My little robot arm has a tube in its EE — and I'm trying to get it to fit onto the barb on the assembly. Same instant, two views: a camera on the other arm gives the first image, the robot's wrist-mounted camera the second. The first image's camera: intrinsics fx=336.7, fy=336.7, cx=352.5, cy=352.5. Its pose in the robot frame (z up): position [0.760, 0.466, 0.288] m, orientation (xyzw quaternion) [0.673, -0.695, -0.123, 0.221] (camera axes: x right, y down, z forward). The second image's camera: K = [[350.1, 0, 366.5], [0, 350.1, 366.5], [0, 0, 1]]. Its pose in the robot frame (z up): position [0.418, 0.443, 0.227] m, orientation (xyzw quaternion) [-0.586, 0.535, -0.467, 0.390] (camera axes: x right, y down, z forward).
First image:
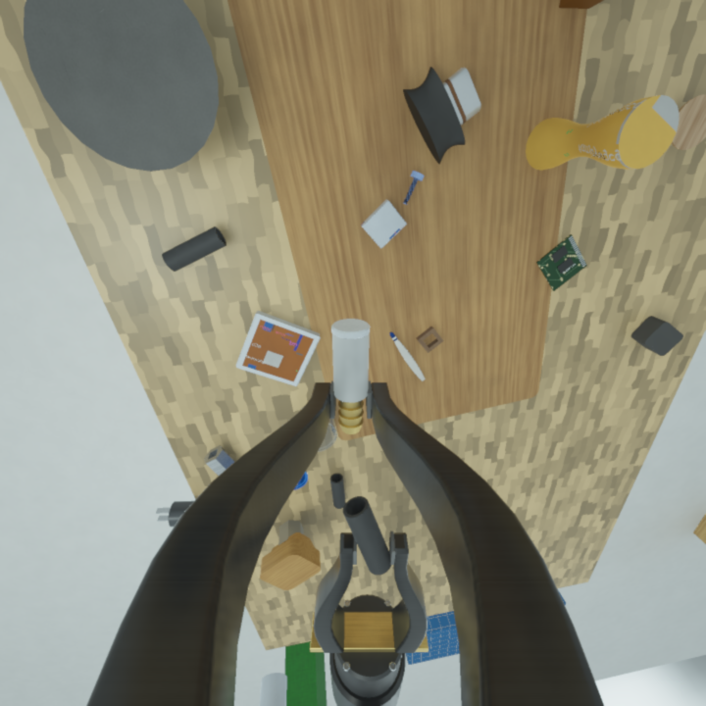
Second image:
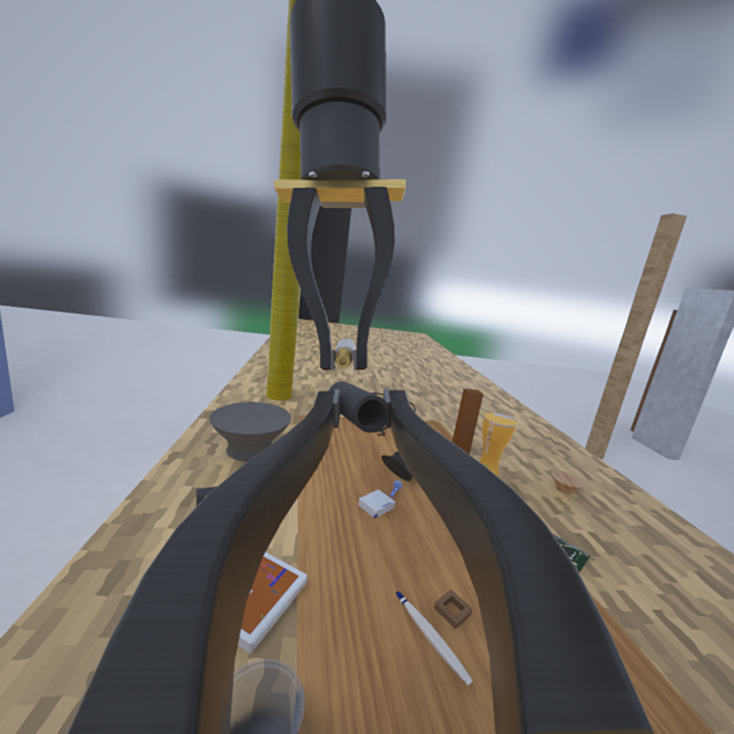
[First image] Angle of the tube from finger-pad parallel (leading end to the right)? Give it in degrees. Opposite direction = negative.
-19

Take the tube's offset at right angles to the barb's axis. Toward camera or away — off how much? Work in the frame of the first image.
5 mm away from the camera.

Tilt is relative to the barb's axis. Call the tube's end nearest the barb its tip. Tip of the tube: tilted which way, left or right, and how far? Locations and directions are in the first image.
19° to the left

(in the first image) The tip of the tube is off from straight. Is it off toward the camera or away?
away

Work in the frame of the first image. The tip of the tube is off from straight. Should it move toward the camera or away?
toward
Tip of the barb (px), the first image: x=351, y=427
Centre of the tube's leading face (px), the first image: x=355, y=506
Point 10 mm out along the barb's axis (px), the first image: x=351, y=444
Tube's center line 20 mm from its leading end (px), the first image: x=366, y=532
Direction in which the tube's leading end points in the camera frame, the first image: [-0.33, -0.89, -0.30]
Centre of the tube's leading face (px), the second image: x=341, y=395
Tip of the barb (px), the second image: x=342, y=361
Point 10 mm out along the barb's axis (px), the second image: x=342, y=364
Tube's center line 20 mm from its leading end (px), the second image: x=353, y=402
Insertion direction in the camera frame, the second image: [-0.01, -0.23, 0.97]
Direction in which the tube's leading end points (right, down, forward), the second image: [-0.34, -0.09, 0.93]
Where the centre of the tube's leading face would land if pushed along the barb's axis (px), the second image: x=346, y=368
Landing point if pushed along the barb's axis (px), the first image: x=355, y=420
